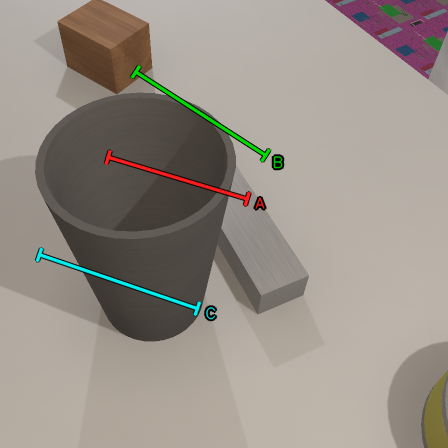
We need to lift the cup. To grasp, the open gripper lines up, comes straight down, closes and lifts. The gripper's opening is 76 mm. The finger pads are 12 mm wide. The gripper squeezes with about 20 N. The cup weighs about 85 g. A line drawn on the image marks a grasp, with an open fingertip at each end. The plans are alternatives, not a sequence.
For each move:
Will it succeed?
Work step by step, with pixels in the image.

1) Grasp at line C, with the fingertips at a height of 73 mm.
Open fingertips: [39, 254] and [197, 308]
Way in: clear.
The fingers overlap it by 41 mm from their tips.
They meet a corner or a slope.
That's too steep for friction to hold.
Answer: No

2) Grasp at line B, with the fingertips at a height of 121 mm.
Open fingertips: [135, 71] and [265, 155]
Way in: clear.
Between the pads: nothing. They close 7 mm short of it.
Answer: No
